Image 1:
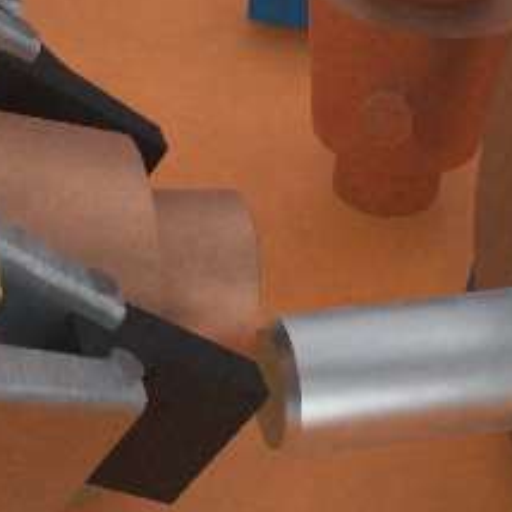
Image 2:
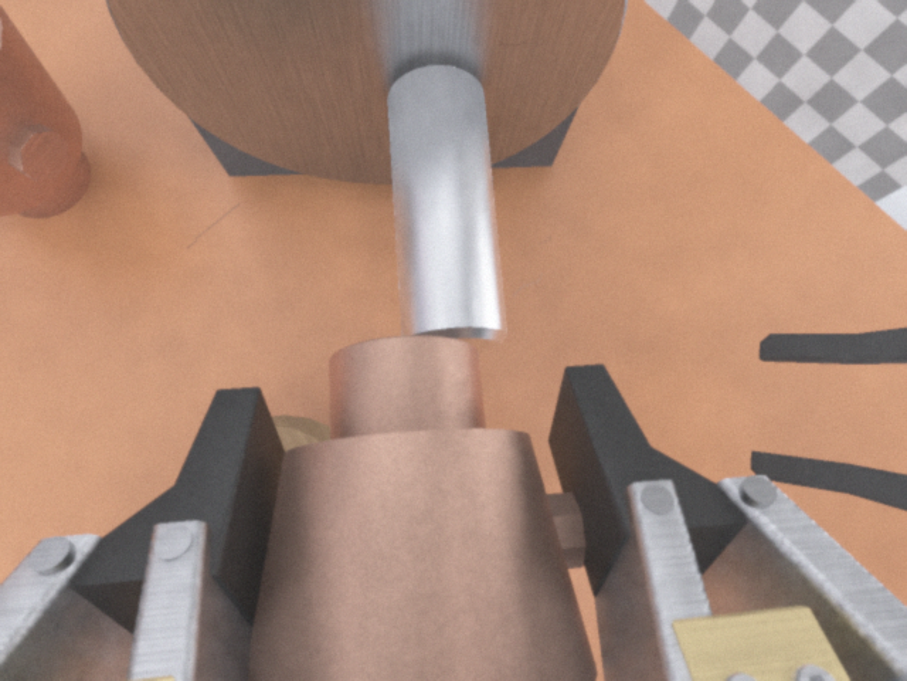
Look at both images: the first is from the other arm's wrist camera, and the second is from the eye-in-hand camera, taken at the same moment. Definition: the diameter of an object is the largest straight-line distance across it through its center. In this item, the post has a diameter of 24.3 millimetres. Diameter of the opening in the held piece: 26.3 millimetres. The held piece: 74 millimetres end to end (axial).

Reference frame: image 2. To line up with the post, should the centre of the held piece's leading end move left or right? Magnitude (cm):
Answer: right, 1.09 cm
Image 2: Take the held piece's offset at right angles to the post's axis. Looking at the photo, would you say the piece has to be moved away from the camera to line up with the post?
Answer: Yes
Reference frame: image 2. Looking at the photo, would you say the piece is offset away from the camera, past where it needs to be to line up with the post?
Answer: No
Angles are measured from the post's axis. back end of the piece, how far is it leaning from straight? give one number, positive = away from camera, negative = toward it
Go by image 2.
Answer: -5°
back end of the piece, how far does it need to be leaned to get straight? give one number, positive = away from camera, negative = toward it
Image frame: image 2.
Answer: +5°
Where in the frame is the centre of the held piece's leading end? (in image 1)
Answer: (232, 284)
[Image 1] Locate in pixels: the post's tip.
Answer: (267, 390)
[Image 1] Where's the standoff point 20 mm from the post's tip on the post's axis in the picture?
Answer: (150, 405)
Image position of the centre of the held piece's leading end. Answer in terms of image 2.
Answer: (405, 358)
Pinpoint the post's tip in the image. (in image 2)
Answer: (455, 348)
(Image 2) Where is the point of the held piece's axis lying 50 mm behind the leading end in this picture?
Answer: (420, 636)
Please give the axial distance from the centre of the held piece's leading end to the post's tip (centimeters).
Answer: 0.41 cm
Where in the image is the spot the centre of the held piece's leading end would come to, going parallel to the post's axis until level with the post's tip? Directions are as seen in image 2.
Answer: (403, 338)
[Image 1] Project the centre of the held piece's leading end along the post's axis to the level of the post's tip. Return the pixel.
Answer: (256, 282)
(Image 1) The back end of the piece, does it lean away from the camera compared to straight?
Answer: No
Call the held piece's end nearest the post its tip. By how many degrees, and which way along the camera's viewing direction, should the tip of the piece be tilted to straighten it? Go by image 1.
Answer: 3° toward the camera
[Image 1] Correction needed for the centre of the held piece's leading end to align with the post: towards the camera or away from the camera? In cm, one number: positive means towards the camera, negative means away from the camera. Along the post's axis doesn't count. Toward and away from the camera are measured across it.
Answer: -0.01
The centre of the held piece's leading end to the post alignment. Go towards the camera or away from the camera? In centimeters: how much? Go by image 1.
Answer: away, 0.01 cm
